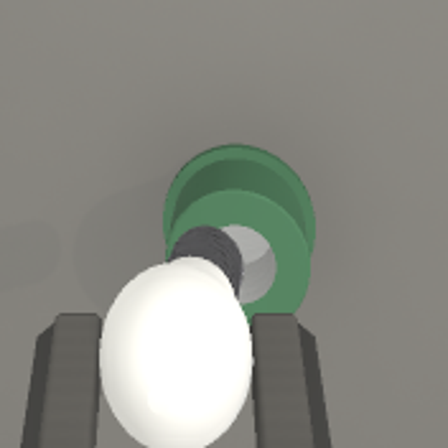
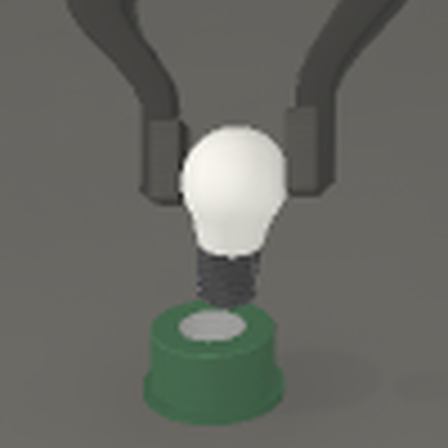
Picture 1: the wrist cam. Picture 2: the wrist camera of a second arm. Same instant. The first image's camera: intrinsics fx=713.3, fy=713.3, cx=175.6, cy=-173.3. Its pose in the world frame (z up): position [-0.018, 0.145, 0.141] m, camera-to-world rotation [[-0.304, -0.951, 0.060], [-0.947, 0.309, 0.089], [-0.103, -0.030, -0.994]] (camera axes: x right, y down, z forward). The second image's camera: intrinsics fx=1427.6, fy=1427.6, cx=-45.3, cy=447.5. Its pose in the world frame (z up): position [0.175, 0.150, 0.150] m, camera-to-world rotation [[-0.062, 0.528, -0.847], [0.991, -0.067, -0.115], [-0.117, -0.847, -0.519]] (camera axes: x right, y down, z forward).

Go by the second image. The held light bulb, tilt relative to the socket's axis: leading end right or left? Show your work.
Leading end at (226, 293)
30 mm back along its center line: (236, 153)
If it were straight, that would be at (223, 145)
The difference has a component of 13.1 px right
At about 5.59 px/mm, that's 13.1 / 5.59 = 2.3 mm
Its rear end leans asin(2.3 / 30) = 4° that way, so its leading end points left
So: left

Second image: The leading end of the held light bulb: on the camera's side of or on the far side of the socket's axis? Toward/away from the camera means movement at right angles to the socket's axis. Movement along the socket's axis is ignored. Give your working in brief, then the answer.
The second image: leading end at (226, 293), socket at (211, 326)
The first image: leading end at (207, 263), socket at (237, 264)
Let g be the gap along the axis, d the offset away from the second image's camera, and s the offset to the right in the second image
s ≈ 3.0 mm
In the second image it looks 6.3 mm out along the axis: 0.89 g + 0.46 d = 6.3
In the first image it looks 0.2 mm out along the axis: 0.5 g + 0.84 d + 0.23 s = 0.2
Solving: g = 10.7 mm, d = -6.9 mm
So: camera's side

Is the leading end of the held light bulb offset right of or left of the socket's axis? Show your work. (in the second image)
Leading end at (226, 293), socket at (211, 326)
Gap along the axis ≈ 10.6 mm
Pushed straight in, it lands at (227, 341)
Its miss has a component of 15.2 px right
Scale that way ≈ 5.07 px/mm
Offset = 15.2 / 5.07 = 3.0 mm
So: right

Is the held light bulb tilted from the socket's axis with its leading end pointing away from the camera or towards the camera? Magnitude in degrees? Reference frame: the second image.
7° away
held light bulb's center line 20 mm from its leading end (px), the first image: (183, 332)
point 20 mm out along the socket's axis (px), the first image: (234, 344)
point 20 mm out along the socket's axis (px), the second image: (209, 234)
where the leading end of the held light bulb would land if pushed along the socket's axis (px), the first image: (211, 228)

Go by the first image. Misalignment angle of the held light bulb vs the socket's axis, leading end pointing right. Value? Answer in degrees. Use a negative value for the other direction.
+6

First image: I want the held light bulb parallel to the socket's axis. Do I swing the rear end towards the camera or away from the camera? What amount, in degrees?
6° away

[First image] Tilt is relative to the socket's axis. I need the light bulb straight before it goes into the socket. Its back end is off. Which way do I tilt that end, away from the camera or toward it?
Away from the camera.

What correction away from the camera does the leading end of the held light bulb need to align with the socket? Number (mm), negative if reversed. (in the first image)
+5.7
